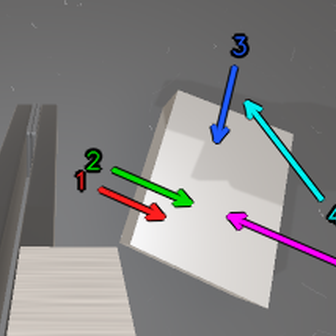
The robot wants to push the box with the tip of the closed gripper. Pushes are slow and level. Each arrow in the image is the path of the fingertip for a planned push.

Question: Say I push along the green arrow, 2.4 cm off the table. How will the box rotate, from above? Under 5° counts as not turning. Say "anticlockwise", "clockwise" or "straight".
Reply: anticlockwise
